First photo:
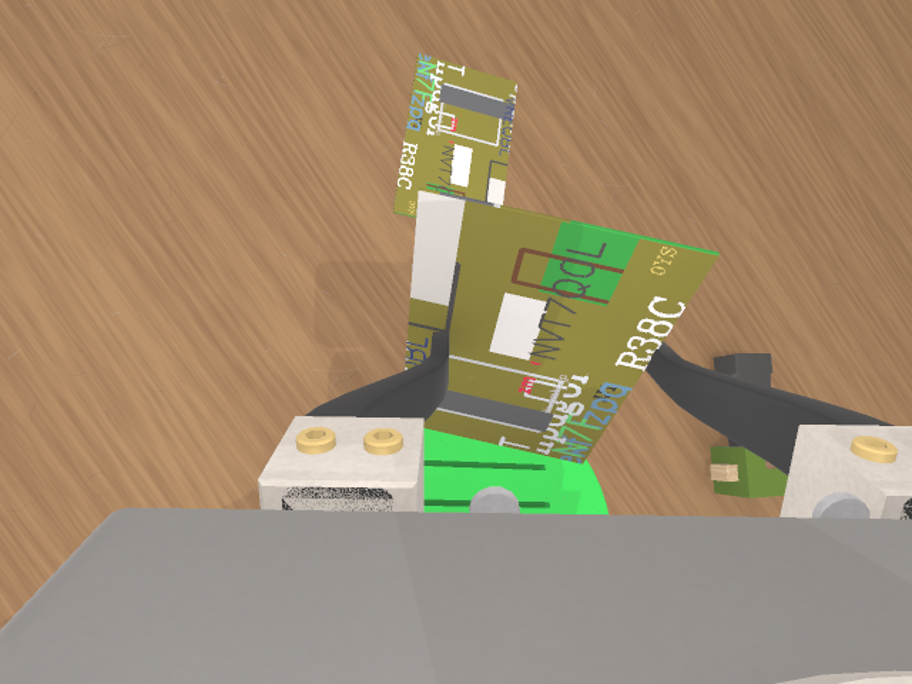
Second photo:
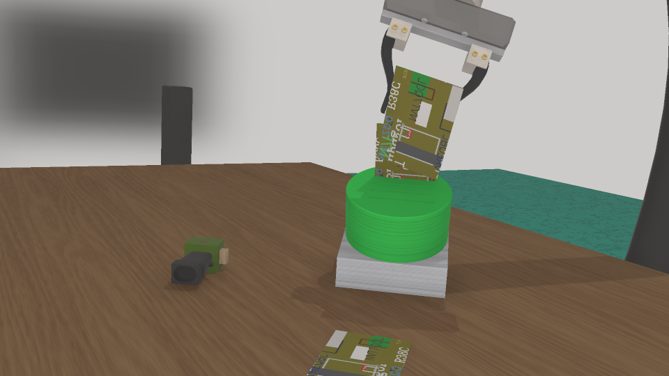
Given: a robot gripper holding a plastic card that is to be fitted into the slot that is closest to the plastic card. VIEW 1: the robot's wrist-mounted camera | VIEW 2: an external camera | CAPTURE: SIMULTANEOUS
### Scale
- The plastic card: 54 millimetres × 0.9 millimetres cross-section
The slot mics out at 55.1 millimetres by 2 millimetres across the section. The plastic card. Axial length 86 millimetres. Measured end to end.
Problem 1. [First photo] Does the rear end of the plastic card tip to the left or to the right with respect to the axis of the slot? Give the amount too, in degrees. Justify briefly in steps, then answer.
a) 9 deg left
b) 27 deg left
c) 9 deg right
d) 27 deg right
Tip at (491, 442)
50 mm back along its center line: (526, 340)
If it were straight, that would be at (564, 367)
The difference has a component of 34.1 px to the left
At about 4.21 px/mm, that's 34.1 / 4.21 = 8.1 mm
Its rear end leans asin(8.1 / 50) = 9° that way, so its tip points to the right
Answer: a
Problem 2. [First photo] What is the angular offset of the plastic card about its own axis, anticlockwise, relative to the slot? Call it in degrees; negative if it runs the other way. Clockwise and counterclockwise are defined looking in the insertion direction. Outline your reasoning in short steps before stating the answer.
Across its tip, its midline runs from (405, 422) to (577, 462)
Matched to the slot, that would run from (402, 443) to (576, 441)
So it's rolled about 15° clockwise
Answer: -15
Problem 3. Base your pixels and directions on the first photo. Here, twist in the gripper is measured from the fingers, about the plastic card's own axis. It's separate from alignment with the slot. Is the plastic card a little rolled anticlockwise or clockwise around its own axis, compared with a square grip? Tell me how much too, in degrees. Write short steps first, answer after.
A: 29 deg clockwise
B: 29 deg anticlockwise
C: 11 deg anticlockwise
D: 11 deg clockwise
Across its tip, its midline runs from (405, 422) to (577, 462)
Square in the fingers, that would run from (403, 437) to (577, 447)
So it's rolled about 11° clockwise
Answer: D
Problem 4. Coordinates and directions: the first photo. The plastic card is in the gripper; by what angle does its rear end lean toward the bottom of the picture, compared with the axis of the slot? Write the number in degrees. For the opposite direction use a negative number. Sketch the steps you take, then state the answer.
Tip at (491, 442)
50 mm back along its center line: (526, 340)
If it were straight, that would be at (564, 367)
The difference has a component of 24.1 px toward the top of the picture
At about 3.98 px/mm, that's 24.1 / 3.98 = 6.1 mm
Its rear end leans asin(6.1 / 50) = 7° that way, so its tip points toward the bottom of the picture
Answer: -7
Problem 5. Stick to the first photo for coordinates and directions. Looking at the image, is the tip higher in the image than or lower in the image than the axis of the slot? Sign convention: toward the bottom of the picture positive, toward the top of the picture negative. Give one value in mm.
+2.5
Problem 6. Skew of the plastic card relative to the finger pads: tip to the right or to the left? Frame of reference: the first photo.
left
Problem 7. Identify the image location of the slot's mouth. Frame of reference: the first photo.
(469, 464)
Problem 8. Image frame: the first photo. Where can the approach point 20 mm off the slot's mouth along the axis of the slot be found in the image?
(488, 444)
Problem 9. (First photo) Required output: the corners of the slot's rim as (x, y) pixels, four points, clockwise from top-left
(388, 458), (544, 464), (544, 470), (388, 464)
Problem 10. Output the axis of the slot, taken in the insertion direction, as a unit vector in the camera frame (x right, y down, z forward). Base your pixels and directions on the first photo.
[-0.27, 0.47, 0.84]
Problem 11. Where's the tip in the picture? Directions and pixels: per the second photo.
(406, 168)
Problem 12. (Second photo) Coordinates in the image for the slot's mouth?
(401, 199)
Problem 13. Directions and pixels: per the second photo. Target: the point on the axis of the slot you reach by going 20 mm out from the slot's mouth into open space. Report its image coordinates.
(402, 179)
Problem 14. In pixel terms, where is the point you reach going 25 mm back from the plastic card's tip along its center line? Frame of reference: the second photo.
(412, 143)
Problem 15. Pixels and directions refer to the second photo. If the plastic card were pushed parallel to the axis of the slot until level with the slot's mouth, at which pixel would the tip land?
(404, 198)
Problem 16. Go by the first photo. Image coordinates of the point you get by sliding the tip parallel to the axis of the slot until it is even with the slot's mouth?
(463, 471)
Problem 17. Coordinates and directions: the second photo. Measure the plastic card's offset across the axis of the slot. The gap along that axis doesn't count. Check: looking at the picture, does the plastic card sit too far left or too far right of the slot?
Too far right
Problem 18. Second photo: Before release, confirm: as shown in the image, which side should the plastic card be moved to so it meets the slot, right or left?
Left
